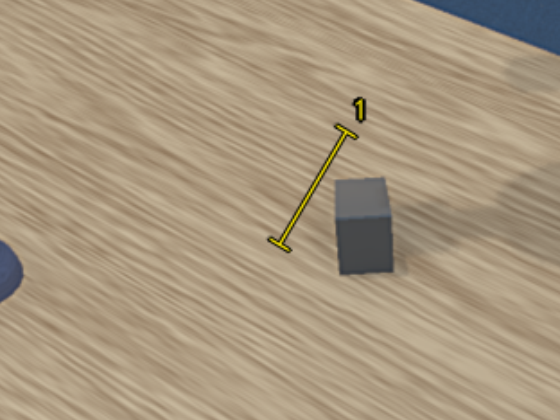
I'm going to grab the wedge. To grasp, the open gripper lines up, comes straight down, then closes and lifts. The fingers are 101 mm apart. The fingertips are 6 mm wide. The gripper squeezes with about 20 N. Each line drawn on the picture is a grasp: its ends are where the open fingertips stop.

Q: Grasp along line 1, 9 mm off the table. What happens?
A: The fingers miss it, and close on air.
